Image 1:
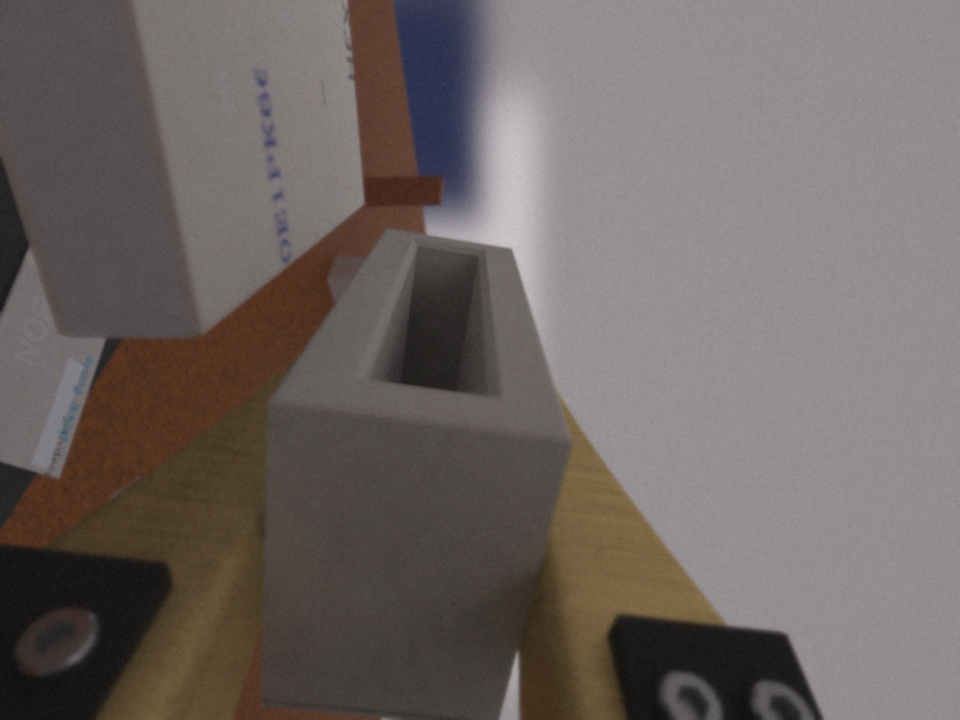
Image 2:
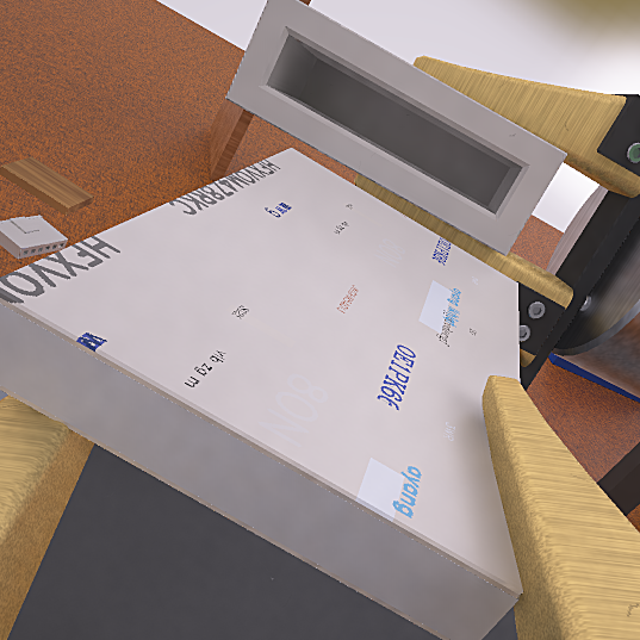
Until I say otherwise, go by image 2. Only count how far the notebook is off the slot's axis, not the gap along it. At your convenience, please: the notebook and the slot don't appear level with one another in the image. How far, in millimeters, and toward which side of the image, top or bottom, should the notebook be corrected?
Toward the top, 27.7 mm
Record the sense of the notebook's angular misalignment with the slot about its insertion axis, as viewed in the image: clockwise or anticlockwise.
clockwise
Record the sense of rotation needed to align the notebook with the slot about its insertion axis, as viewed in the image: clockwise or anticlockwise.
anticlockwise
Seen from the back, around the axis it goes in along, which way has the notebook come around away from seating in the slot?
Clockwise
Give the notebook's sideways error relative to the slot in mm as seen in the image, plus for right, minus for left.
+1.2 mm
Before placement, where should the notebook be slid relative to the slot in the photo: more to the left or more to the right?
It should be slid more to the left.
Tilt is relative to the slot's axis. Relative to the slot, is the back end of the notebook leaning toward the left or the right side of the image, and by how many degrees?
Toward the left side, 4 degrees
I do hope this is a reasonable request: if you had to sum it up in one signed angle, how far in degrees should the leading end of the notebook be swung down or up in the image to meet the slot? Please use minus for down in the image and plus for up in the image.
-9°
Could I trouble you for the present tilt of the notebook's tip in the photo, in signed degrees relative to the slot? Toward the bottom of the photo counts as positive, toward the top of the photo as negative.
-9°
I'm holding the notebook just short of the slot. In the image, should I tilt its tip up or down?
Down
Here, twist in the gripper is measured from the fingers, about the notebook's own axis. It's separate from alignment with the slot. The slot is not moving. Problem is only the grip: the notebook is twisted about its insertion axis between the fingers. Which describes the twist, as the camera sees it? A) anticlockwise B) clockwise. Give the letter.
B
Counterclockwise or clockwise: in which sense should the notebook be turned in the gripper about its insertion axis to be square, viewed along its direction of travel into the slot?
Counterclockwise
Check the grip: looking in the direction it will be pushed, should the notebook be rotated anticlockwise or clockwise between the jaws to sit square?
It should be rotated anticlockwise between the jaws.
